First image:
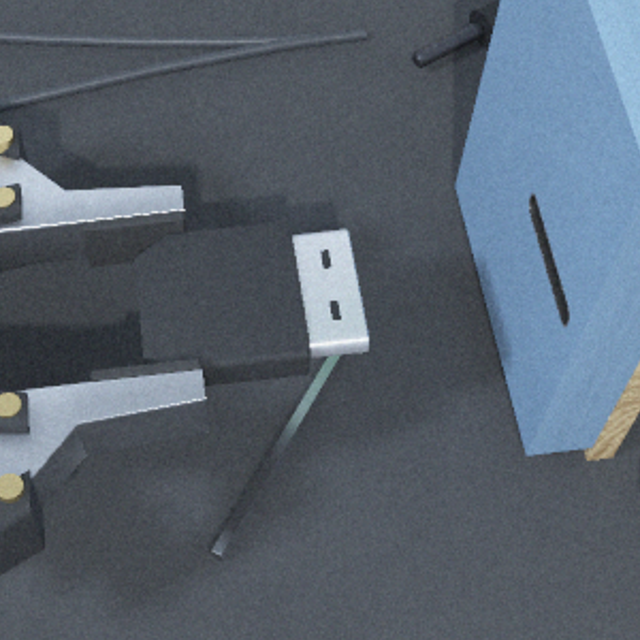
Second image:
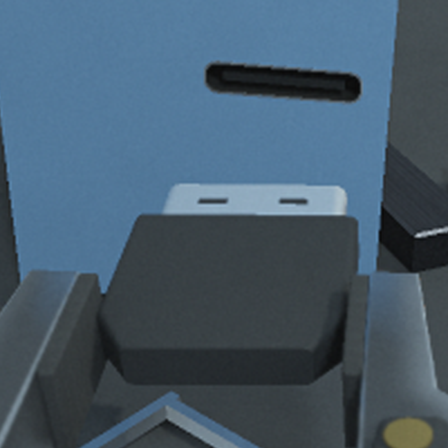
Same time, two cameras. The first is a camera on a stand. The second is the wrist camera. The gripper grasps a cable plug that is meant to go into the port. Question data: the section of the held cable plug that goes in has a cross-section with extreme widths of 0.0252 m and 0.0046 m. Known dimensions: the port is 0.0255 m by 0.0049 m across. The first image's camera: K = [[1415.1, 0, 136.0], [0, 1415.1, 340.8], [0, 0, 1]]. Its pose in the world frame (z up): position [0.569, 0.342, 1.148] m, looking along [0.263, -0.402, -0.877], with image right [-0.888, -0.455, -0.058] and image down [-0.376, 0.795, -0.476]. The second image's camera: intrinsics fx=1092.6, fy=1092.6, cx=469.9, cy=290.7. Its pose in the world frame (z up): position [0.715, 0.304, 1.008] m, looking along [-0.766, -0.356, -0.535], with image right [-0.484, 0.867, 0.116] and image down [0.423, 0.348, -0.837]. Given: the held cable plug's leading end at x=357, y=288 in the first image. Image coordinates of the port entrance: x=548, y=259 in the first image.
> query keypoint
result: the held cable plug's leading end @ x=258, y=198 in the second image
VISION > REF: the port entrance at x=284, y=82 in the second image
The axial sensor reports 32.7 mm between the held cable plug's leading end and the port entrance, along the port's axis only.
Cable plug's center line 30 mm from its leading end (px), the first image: x=188, y=308
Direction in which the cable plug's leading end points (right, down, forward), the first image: [0.99, -0.11, -0.04]
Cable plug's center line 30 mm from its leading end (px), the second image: x=228, y=322
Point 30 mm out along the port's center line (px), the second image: x=269, y=163
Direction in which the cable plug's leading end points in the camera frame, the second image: [-0.04, -0.57, 0.82]
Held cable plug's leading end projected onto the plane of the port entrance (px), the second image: x=276, y=106
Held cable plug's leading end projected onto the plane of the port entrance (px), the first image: x=542, y=266
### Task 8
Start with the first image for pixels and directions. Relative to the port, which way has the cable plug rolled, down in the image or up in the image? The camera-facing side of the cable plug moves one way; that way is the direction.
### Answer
Up
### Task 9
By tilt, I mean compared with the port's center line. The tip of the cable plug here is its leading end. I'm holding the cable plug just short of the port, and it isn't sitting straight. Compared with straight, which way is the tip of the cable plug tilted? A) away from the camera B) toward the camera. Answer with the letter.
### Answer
B
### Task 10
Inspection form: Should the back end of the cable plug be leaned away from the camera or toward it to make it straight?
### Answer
The back end should be leaned 3° toward the camera.
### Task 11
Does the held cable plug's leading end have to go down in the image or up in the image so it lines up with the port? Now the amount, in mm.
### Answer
Up, 1.1 mm
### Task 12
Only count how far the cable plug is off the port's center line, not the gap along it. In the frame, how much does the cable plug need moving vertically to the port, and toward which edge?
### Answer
1.1 mm, toward the top edge
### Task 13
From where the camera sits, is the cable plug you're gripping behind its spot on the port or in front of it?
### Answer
Behind
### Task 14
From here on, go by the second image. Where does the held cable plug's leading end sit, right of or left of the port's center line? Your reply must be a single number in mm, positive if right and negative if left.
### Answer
-0.6
